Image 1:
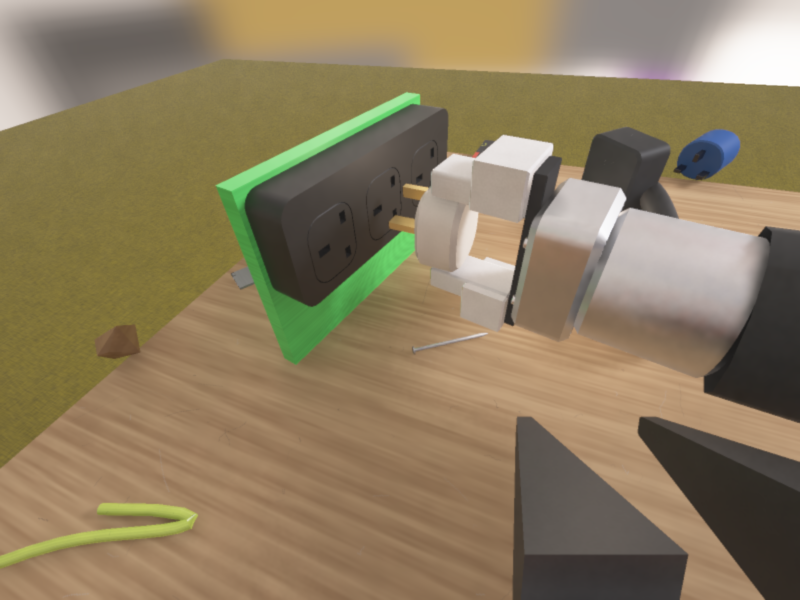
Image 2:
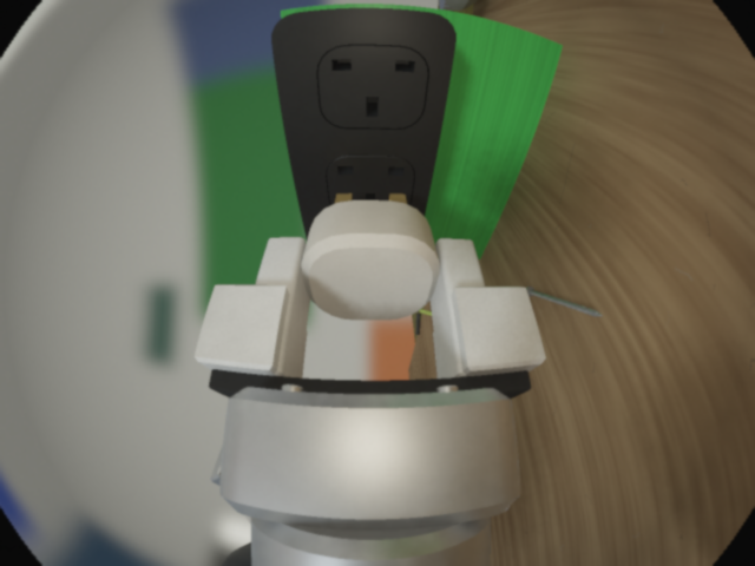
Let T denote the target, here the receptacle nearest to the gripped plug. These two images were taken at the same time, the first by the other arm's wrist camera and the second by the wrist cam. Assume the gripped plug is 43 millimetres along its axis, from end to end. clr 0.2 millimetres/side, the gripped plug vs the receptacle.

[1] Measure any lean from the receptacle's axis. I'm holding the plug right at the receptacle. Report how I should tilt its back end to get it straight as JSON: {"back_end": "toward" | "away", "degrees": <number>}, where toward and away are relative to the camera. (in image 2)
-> {"back_end": "away", "degrees": 7}

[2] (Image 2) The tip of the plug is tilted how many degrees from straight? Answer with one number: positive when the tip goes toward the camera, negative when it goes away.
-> -7°

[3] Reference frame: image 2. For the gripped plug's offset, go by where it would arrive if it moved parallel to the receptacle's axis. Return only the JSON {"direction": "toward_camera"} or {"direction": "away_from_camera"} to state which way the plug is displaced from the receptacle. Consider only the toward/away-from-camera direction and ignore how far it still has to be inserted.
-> {"direction": "away_from_camera"}

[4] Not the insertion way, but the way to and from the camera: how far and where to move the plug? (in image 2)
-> 6 mm closer to the camera

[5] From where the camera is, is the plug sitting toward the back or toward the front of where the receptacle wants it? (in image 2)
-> back
